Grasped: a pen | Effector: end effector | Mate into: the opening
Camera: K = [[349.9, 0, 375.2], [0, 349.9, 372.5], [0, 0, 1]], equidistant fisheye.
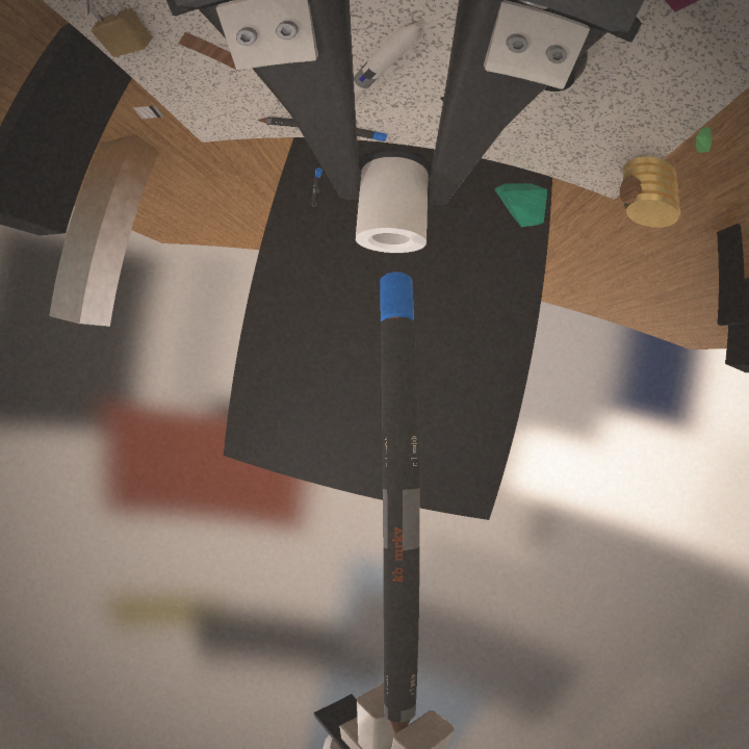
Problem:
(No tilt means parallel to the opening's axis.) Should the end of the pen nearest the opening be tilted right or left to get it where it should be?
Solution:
right
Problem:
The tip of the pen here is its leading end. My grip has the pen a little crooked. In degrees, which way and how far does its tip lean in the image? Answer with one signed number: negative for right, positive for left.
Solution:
5°
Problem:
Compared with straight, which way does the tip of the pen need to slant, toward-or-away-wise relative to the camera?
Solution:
Toward the camera
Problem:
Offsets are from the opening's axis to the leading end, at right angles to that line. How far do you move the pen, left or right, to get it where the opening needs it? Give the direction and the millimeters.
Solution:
2.2 mm left
